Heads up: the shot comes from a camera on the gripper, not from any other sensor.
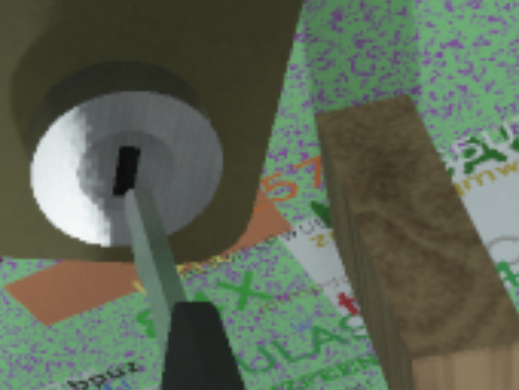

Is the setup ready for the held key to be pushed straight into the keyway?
No. Turn the held key 2° clockwise, as seen from its rear end. Then slide it straight in.

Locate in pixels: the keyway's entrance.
(126, 171)

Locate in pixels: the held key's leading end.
(134, 199)

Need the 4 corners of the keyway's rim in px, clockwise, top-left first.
(119, 146), (141, 147), (132, 196), (112, 195)

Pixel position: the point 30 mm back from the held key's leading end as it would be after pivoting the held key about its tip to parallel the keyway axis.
(181, 356)

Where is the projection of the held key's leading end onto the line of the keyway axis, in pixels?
(134, 199)

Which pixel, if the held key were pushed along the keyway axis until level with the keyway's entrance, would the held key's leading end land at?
(126, 171)

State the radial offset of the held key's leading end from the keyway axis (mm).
0.1 mm
